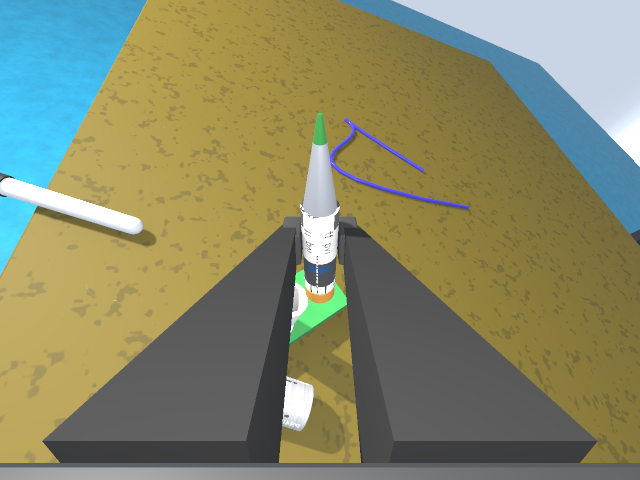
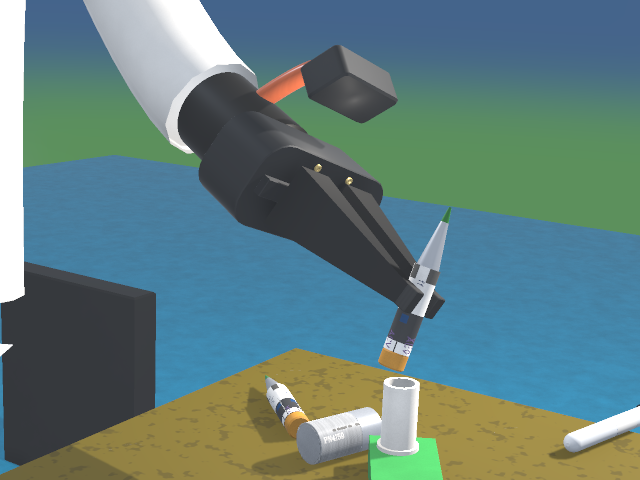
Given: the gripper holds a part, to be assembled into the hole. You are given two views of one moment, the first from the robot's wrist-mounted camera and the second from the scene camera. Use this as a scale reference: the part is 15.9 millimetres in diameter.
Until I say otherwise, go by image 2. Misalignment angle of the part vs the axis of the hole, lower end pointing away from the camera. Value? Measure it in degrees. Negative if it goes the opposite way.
-12

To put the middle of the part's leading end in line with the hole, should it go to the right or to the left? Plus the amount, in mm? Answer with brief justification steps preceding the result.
Lower end at (390, 367), hole at (401, 382)
Gap along the axis ≈ 13.0 mm
Pushed straight in, it lands at (388, 388)
Its miss has a component of 12.4 px to the left
Scale that way ≈ 1.7 px/mm
Offset = 12.4 / 1.7 = 7.3 mm
So: 7.3 mm right

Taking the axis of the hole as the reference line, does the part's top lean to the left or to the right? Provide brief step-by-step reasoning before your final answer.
Lower end at (390, 367)
50 mm back along its center line: (420, 286)
If it were straight, that would be at (395, 284)
The difference has a component of 25.6 px to the right
At about 1.74 px/mm, that's 25.6 / 1.74 = 14.7 mm
Its top leans asin(14.7 / 50) = 17° that way, so its lower end points to the left
So: Right

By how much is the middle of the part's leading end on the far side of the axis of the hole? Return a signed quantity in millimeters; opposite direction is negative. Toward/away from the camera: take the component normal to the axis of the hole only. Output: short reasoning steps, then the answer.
Image 2: lower end at (390, 367), hole at (401, 382)
Image 1: lower end at (320, 291), hole at (290, 298)
Let g be the gap along the axis, d the offset away from image 2's camera, and s the offset to the right in image 2
s ≈ -7.3 mm
In image 2 it looks 8.5 mm out along the axis: 0.94 g + 0.34 d = 8.5
In image 1 it looks 11.7 mm out along the axis: 0.46 g - 0.78 d + 0.42 s = 11.7
Solving: g = 13.1 mm, d = -11.2 mm
So: -11.2
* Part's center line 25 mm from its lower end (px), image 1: (320, 263)
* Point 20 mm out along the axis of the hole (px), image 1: (300, 283)
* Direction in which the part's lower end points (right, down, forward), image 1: [0.00, 0.68, 0.73]
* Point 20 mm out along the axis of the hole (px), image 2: (403, 350)
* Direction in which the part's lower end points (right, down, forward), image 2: [-0.35, 0.94, 0.03]
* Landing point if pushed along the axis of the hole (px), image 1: (312, 301)

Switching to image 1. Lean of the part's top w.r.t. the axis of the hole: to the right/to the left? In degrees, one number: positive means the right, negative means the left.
-19

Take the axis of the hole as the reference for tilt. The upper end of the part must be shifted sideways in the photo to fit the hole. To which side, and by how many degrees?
Right, 19°
